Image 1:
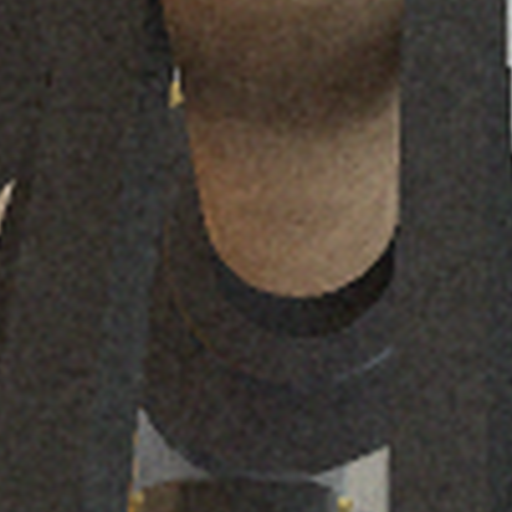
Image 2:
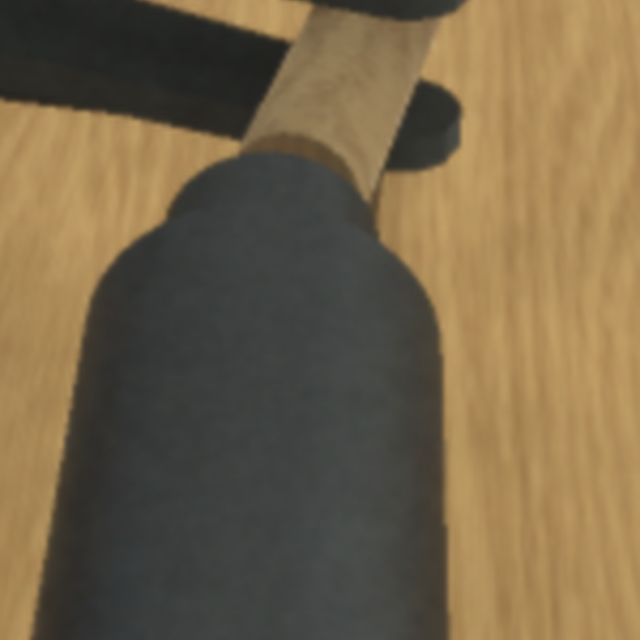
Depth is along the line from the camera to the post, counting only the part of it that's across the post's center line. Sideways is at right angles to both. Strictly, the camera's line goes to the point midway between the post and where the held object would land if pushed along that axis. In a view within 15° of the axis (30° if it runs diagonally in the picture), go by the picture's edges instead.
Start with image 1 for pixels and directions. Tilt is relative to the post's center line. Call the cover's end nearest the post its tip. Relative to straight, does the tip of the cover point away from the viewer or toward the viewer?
toward
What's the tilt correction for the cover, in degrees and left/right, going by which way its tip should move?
2.8° left
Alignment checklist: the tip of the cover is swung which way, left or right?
right
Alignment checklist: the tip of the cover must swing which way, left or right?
left
